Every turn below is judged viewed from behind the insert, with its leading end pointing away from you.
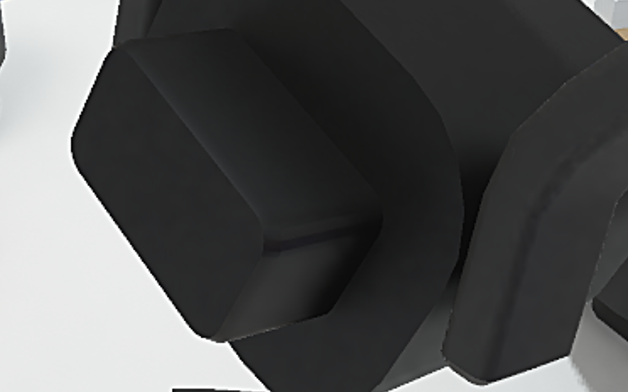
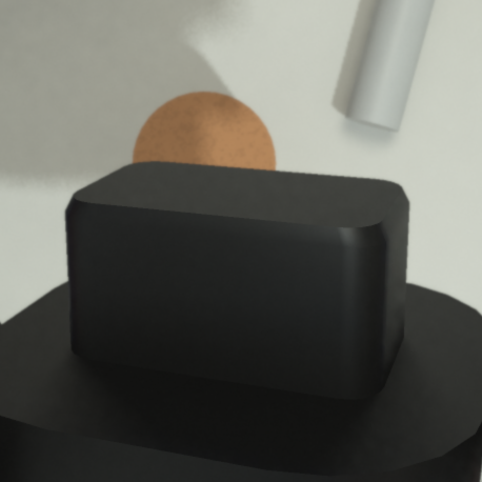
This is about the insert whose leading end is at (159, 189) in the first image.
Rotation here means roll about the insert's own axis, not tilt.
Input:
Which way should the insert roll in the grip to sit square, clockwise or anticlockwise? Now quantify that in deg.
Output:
clockwise, 18.6°
